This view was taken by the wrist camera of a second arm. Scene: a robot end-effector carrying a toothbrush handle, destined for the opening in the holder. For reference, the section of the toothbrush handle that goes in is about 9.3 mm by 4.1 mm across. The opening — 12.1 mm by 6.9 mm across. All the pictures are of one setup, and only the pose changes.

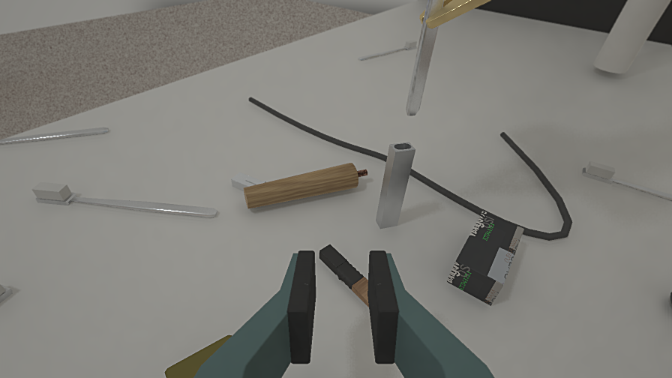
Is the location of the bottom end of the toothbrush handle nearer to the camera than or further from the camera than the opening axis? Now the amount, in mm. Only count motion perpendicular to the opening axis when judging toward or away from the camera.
Further, 0.7 mm
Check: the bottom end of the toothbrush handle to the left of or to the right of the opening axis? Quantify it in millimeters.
Right, 1.1 mm
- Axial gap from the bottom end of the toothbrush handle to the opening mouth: 23.2 mm

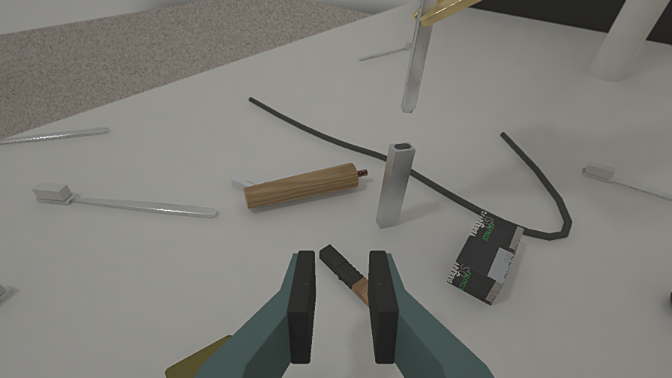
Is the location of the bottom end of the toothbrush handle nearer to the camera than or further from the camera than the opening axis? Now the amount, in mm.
Further, 0.3 mm
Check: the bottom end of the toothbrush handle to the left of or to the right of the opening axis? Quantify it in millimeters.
Left, 1.7 mm
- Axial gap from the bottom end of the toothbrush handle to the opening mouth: 24.7 mm

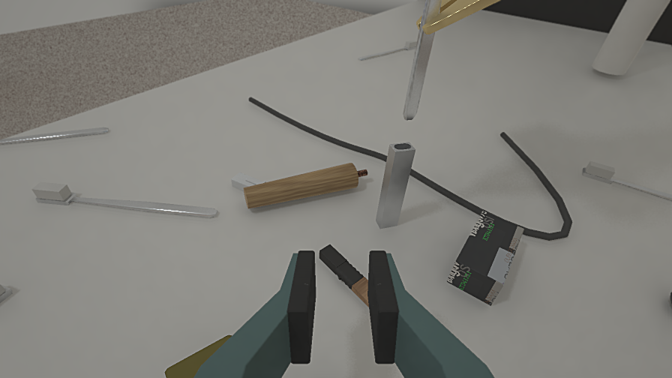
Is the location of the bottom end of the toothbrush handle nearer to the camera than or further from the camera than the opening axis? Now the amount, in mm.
0.0 mm
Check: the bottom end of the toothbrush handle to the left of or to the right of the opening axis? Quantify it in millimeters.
0.0 mm
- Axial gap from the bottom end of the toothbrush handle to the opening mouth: 20.4 mm

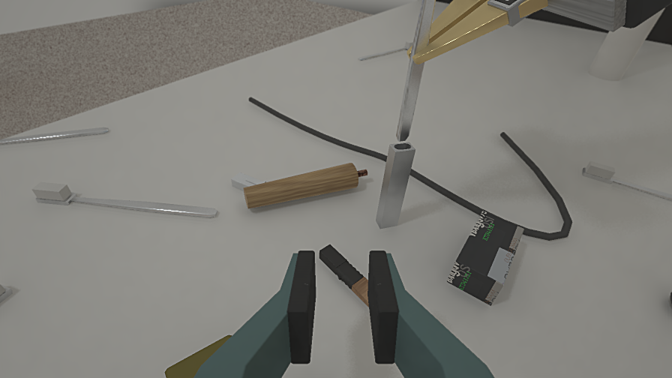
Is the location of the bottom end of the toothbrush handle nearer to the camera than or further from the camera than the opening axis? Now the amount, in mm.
Nearer, 1.0 mm
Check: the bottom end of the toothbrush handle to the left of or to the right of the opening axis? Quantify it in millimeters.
Left, 1.5 mm
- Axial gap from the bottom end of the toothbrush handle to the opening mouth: 5.1 mm

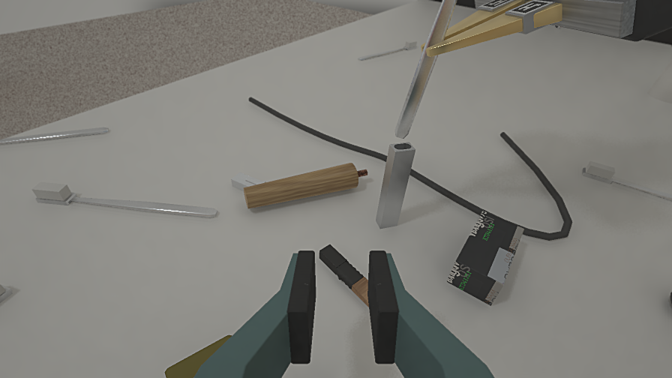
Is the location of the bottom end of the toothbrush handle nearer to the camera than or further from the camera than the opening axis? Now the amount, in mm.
Nearer, 1.9 mm
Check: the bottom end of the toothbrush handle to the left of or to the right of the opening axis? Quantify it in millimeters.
Left, 3.2 mm
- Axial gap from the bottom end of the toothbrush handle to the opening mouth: 7.6 mm

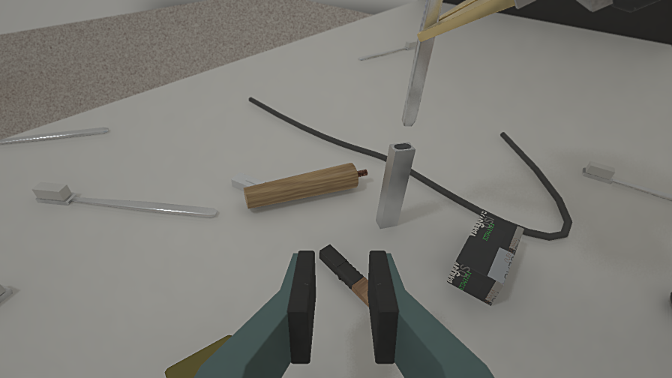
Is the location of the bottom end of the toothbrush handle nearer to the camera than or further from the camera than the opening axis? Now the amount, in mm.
Nearer, 2.3 mm
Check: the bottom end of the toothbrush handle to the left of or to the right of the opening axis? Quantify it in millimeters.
Right, 0.3 mm
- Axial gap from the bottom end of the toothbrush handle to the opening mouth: 17.1 mm
